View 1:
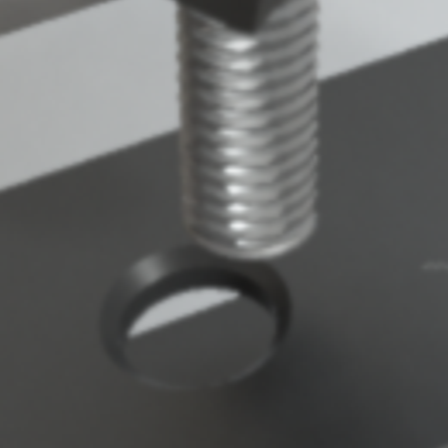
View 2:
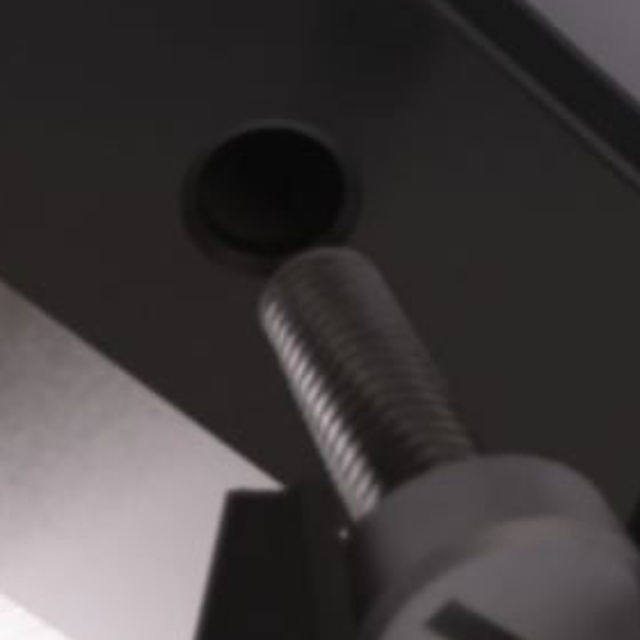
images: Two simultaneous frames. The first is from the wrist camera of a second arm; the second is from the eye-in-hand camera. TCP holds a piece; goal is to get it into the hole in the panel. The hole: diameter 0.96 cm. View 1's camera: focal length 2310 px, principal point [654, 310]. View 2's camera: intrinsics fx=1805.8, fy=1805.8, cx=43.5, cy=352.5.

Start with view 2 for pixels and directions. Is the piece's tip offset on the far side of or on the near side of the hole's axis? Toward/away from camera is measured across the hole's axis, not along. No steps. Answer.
far side

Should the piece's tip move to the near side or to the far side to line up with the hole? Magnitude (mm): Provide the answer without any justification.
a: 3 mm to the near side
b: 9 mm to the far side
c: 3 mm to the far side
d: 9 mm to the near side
a

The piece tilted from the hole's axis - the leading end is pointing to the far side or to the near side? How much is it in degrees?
2 degrees to the near side

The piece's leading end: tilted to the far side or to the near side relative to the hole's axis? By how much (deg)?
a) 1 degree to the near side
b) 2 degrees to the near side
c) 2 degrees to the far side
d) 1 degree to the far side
b

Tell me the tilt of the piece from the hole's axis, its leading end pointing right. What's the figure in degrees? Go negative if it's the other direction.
-12

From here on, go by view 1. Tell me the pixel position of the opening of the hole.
[195, 314]

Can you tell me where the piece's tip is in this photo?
[249, 221]

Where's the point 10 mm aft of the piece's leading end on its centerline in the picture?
[248, 78]

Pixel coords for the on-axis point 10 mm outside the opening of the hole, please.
[173, 203]

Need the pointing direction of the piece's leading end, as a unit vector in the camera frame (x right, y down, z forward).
[-0.10, 0.78, 0.62]

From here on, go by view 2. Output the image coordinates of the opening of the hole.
[271, 201]

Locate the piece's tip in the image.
[319, 299]

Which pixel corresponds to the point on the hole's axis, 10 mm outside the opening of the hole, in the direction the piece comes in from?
[279, 283]

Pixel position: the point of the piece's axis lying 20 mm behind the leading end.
[427, 500]

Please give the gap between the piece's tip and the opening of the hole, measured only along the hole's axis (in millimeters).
7

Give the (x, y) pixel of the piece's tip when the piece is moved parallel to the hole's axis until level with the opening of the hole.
[311, 242]

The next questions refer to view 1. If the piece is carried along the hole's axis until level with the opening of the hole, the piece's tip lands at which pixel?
[261, 297]
